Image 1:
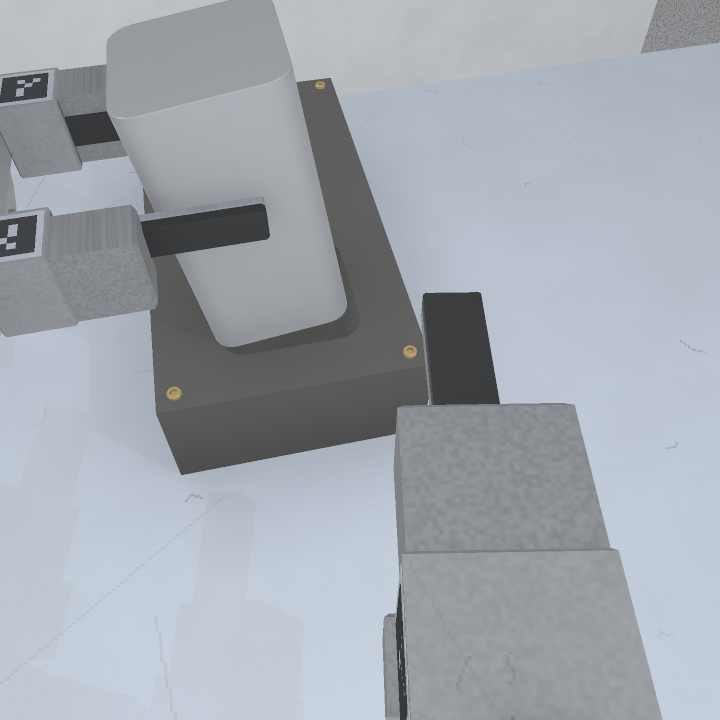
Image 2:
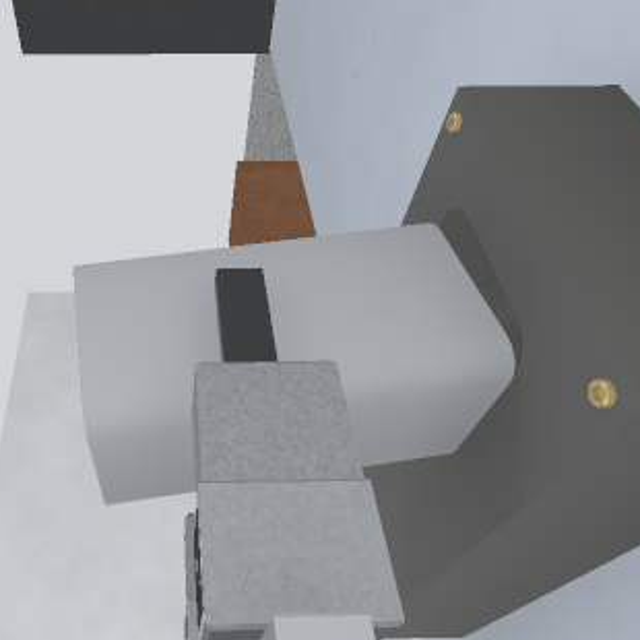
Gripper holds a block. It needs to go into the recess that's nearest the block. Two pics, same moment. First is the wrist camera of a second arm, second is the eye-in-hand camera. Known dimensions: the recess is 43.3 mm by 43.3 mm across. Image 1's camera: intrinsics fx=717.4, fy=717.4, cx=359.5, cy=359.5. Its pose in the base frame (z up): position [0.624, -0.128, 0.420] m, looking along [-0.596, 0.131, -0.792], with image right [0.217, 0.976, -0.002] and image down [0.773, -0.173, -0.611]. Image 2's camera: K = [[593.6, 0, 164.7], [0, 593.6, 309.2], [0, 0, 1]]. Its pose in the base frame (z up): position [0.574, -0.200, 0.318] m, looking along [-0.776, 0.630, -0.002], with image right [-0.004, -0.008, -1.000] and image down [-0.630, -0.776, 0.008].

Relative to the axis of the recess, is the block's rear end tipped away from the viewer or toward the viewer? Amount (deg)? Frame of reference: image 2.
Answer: Toward, 4°
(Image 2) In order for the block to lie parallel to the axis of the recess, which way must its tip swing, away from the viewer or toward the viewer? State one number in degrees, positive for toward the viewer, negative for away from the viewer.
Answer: +4
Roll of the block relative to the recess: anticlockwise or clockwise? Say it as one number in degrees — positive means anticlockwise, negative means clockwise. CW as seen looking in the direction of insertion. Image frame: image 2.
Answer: 0
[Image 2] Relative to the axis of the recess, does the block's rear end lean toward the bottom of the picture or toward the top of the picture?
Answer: Down
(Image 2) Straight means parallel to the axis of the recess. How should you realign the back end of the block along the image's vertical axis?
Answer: Tilt it up
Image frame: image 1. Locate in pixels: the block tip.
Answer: [274, 286]
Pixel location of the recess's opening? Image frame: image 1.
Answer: [283, 294]
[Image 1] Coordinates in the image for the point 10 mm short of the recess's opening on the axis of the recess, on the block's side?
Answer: [280, 272]
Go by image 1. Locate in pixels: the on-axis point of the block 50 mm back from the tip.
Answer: [229, 155]
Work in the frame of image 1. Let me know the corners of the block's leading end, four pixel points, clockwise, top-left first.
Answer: [205, 258], [325, 227], [351, 316], [217, 352]
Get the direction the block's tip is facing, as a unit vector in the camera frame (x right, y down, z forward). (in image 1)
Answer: [0.14, 0.60, 0.79]
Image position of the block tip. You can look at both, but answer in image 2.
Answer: [437, 339]
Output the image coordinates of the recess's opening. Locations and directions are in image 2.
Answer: [450, 328]
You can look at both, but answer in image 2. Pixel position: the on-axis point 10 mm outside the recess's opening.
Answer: [406, 328]
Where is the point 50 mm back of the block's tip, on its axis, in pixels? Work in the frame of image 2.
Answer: [220, 369]
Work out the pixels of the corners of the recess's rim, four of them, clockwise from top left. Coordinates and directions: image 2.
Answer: [455, 191], [533, 351], [444, 458], [397, 313]
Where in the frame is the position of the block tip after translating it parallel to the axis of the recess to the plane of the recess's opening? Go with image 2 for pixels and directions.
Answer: [451, 339]
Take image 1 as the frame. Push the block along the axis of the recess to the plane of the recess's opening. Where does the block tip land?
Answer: [275, 293]
